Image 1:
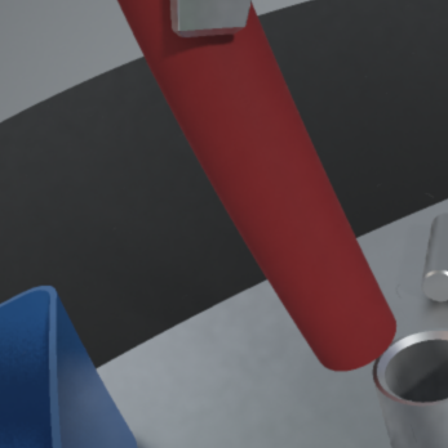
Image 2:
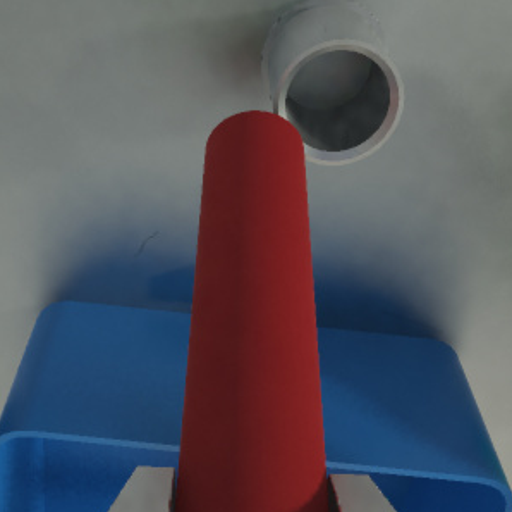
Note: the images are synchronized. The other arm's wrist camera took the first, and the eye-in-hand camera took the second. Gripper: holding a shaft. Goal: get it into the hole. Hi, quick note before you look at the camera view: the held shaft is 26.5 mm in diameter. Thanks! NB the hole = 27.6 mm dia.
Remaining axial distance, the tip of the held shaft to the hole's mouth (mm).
4.2 mm

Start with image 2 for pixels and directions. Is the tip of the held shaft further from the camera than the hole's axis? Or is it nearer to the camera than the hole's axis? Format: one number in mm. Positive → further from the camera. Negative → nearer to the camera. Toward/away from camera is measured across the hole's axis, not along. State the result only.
6.3

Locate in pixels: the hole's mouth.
(338, 105)

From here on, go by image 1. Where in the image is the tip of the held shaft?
(355, 337)

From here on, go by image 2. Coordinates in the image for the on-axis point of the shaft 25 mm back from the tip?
(253, 213)

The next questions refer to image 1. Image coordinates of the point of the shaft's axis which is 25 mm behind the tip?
(321, 276)

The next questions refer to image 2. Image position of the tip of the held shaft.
(254, 153)

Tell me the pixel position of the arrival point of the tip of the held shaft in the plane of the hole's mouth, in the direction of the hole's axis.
(254, 147)

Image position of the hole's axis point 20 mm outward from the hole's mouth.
(347, 134)

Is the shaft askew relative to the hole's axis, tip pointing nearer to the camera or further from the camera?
nearer

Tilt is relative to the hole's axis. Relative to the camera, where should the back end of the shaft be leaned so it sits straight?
Toward the camera

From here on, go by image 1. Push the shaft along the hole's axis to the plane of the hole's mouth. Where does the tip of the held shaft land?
(358, 348)

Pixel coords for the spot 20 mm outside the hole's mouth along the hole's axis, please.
(420, 308)

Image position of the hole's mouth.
(430, 364)

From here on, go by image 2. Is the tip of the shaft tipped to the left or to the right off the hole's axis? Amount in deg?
right, 4°

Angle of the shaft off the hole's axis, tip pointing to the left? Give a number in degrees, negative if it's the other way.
-4
